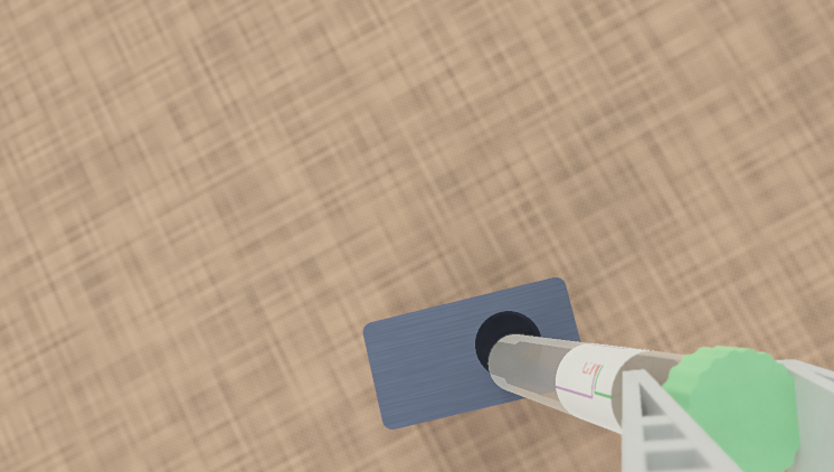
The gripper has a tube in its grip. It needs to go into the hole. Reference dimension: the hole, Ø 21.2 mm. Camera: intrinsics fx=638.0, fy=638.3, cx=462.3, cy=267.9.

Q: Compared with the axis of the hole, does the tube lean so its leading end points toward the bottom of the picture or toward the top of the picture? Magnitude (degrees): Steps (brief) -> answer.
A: Leading end at (514, 362)
50 mm back along its center line: (589, 381)
If it were straight, that would be at (515, 374)
The difference has a component of 7.5 px toward the bottom of the picture
At about 4.39 px/mm, that's 7.5 / 4.39 = 1.7 mm
Its rear end leans asin(1.7 / 50) = 2° that way, so its leading end points toward the top of the picture
Answer: 2 degrees up
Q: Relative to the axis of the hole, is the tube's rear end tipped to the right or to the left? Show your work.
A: Leading end at (514, 362)
50 mm back along its center line: (589, 381)
If it were straight, that would be at (515, 374)
The difference has a component of 74.1 px to the right
At about 4.37 px/mm, that's 74.1 / 4.37 = 17.0 mm
Its rear end leans asin(17.0 / 50) = 20° that way, so its leading end points to the left
Answer: Right
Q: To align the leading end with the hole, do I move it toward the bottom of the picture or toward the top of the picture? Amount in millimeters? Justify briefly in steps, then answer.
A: Leading end at (514, 362), hole at (508, 344)
Gap along the axis ≈ 4.2 mm
Pushed straight in, it lands at (514, 361)
Its miss has a component of 17.2 px toward the bottom of the picture
Scale that way ≈ 3.21 px/mm
Offset = 17.2 / 3.21 = 5.4 mm
Answer: 5.4 mm up
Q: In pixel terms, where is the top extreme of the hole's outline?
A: (508, 311)
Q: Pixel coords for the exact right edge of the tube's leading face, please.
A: (537, 361)
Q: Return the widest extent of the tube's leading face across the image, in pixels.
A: 51
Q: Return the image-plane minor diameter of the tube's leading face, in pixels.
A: 47
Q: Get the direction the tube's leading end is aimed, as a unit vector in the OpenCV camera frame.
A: [-0.27, 0.06, 0.96]
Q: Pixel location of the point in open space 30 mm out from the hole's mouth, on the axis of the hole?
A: (508, 347)
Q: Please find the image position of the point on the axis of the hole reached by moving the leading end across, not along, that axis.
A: (508, 345)
